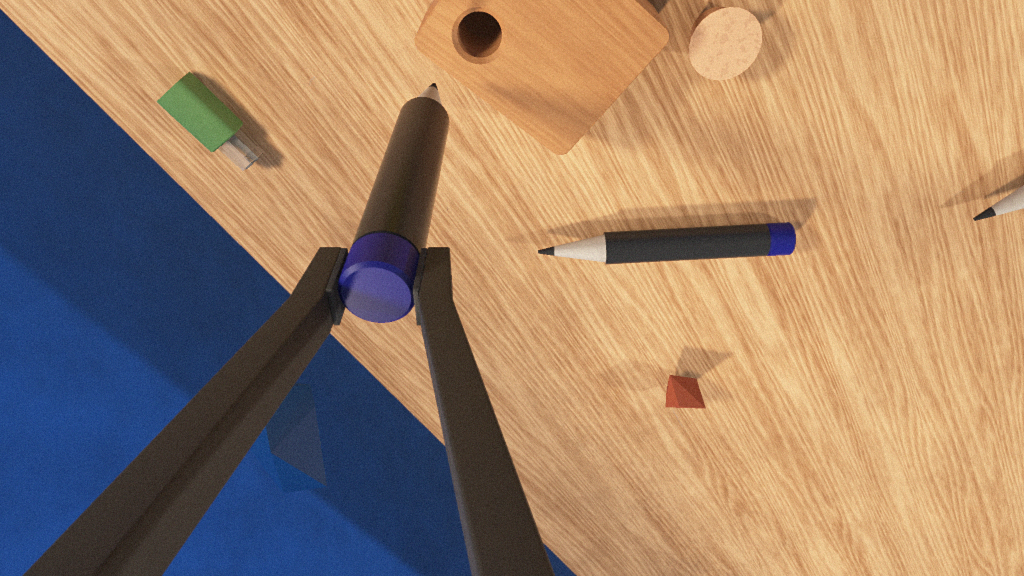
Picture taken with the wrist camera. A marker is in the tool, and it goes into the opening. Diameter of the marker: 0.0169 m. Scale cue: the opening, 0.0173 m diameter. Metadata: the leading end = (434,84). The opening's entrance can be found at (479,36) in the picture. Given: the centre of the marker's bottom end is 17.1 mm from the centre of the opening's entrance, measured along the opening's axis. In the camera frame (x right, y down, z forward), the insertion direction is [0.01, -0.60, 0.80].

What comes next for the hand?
Move the marker 12.2 mm to the right and 16.9 mm nearer to the camera. Then guide it straight in.
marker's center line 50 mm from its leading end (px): (418,140)
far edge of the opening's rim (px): (473,58)
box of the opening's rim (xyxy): [456, 12, 501, 59]
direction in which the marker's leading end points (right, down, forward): [0.00, -0.60, 0.80]
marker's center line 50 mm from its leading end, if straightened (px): (417,141)
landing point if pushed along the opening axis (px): (438,69)
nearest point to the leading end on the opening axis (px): (477,50)
